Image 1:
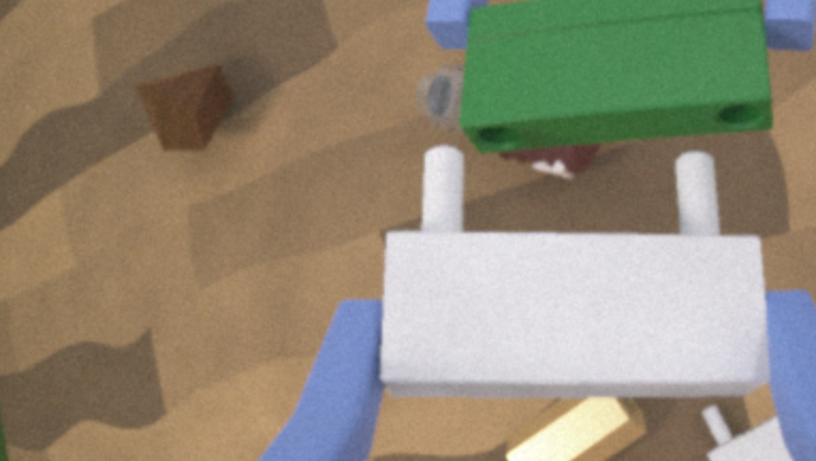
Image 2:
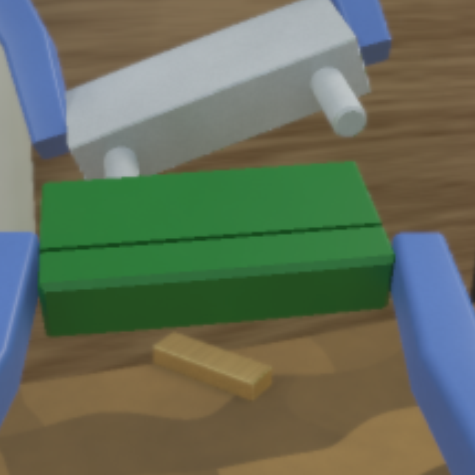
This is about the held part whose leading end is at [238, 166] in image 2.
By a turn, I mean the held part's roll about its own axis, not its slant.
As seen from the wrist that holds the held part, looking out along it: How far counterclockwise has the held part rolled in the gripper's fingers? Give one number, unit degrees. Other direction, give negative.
-6
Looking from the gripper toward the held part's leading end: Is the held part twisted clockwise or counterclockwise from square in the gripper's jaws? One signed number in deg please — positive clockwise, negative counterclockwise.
6
